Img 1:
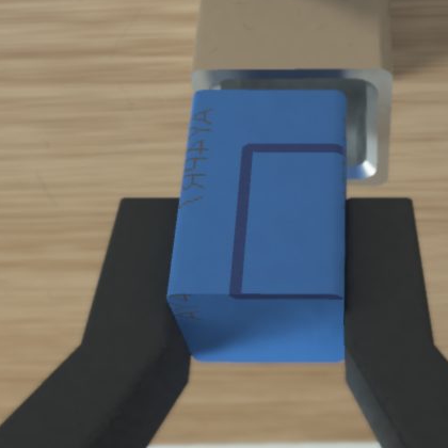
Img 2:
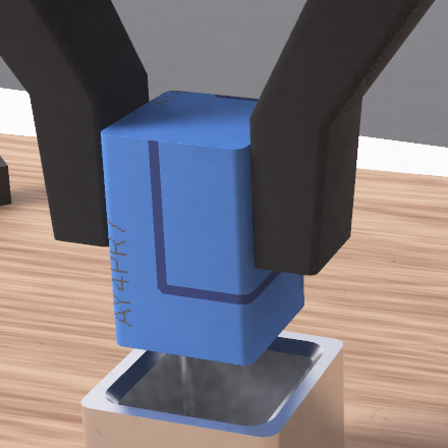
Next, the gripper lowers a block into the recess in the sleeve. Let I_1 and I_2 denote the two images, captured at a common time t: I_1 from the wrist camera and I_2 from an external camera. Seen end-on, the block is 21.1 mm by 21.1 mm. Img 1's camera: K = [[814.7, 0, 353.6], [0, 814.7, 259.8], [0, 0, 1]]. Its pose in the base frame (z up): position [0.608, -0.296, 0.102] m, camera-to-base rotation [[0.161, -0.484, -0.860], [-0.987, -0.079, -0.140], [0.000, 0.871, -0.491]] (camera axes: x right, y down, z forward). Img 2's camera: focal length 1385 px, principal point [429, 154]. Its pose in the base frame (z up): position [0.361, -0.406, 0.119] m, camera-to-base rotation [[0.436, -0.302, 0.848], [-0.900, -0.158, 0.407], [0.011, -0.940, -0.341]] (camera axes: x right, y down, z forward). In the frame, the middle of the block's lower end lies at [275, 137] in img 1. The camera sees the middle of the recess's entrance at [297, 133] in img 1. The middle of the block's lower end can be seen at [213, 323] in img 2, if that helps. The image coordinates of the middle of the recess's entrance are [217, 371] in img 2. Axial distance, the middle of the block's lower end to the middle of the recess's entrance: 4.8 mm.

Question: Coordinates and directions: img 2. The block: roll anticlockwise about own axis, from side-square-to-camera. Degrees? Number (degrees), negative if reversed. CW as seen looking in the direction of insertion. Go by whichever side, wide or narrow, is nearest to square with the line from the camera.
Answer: -26
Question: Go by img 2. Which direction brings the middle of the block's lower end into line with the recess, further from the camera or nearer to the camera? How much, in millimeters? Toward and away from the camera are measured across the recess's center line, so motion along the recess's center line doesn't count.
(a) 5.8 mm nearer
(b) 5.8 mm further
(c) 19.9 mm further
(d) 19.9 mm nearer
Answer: a
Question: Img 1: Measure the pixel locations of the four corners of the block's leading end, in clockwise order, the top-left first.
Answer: [191, 89], [345, 89], [346, 179], [214, 178]
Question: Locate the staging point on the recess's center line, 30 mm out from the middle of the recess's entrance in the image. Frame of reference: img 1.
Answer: [290, 305]
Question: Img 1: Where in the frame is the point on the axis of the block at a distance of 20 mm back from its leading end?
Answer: [267, 254]
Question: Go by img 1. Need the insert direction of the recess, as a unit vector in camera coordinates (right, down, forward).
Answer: [0.00, -0.87, 0.49]
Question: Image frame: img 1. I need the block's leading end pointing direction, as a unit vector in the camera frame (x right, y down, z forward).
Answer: [0.00, -0.87, 0.49]
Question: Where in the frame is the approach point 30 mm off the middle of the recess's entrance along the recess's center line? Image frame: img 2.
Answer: [208, 175]
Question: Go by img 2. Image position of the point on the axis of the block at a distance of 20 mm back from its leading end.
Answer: [206, 195]
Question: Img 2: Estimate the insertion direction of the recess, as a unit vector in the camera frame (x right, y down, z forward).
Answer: [-0.01, 0.94, 0.34]
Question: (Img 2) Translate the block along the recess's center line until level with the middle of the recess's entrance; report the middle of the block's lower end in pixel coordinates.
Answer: [214, 352]
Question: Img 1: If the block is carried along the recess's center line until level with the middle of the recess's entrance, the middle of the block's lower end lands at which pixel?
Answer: [276, 112]
